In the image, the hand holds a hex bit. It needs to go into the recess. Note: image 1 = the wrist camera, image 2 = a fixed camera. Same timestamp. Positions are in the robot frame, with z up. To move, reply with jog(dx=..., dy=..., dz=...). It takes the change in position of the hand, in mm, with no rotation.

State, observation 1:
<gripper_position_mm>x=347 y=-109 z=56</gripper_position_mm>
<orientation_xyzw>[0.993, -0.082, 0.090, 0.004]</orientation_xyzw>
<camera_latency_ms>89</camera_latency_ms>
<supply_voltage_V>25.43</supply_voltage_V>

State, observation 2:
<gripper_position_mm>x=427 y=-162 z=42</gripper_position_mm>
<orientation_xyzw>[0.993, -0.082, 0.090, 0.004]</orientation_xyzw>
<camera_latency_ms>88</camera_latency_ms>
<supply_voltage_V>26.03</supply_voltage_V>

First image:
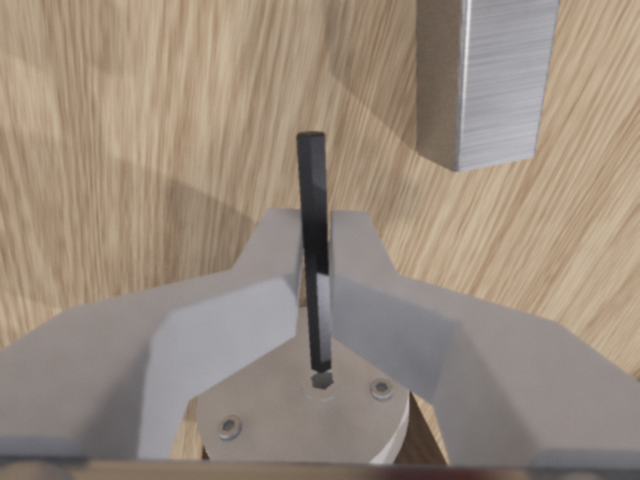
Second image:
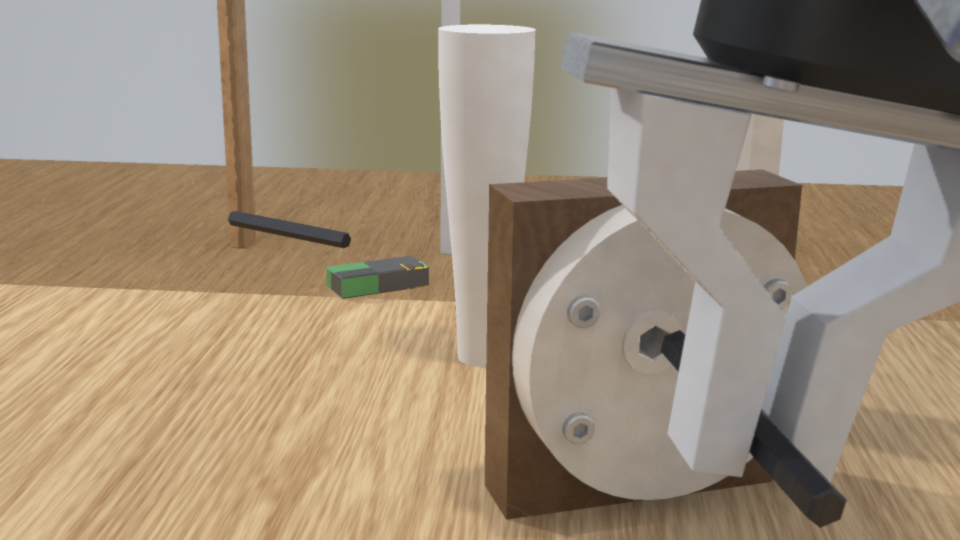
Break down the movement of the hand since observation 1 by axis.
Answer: x=80 y=-53 z=-14

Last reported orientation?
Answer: [0.993, -0.082, 0.090, 0.004]
